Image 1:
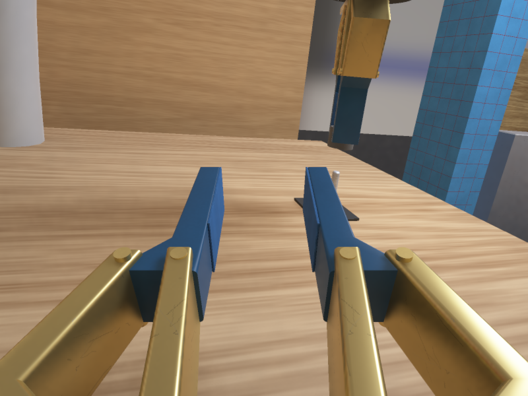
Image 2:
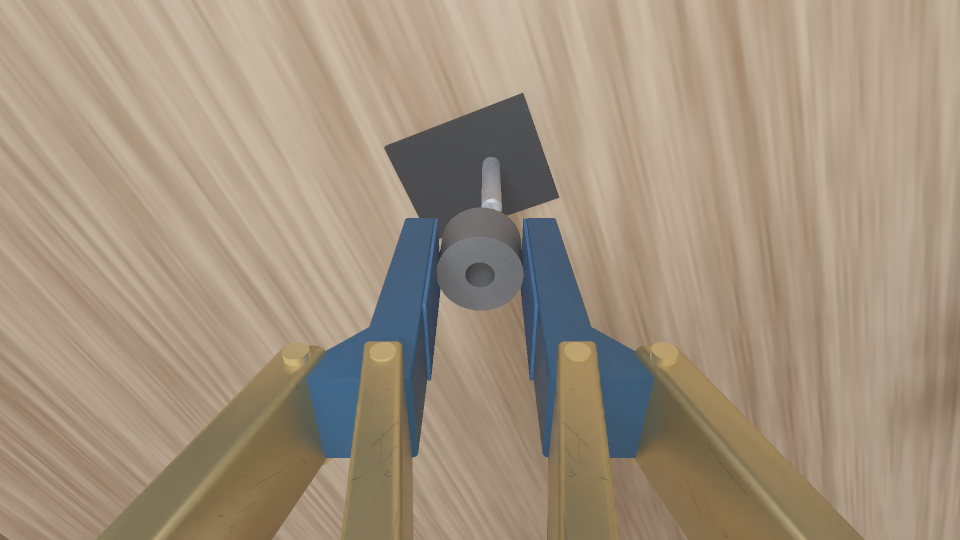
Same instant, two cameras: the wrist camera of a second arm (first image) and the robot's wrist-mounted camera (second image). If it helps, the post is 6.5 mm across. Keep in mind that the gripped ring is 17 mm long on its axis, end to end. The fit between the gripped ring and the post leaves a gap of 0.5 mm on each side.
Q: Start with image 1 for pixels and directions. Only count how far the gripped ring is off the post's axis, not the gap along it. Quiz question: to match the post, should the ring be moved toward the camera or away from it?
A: Toward it
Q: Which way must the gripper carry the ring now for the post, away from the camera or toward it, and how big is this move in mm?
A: Toward the camera, 2.9 mm.
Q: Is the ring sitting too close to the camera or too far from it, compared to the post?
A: Too far
